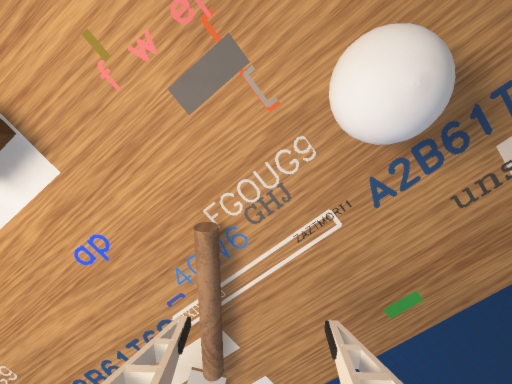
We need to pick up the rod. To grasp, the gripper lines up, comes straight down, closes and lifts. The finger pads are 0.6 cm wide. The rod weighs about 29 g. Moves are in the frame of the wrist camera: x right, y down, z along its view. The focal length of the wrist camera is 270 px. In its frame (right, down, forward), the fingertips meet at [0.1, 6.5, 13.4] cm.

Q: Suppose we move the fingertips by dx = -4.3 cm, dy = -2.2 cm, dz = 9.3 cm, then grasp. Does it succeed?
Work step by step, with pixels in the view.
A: Open fingertips: [166, 242] and [245, 244]
Their height above the table: 0.6 cm
Way in: clear.
The fingers overlap it by 1.4 cm from their tips.
Width at the pads: 1.9 cm
Once gripped, the pads press on it head-on.
Weight: about 29 g
Center of mass: [210, 305], 5.9 cm horizontally from the middle of where it's gripped
The pads can hold that.
Answer: Yes.

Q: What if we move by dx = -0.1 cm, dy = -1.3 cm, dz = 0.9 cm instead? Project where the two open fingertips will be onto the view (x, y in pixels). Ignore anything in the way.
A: [193, 288] and [318, 291]

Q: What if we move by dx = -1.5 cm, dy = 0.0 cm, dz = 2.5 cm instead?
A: [176, 300] and [288, 303]

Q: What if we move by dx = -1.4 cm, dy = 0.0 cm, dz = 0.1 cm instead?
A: [164, 319] and [296, 323]

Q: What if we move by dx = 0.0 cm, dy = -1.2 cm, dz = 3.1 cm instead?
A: [203, 276] and [311, 279]
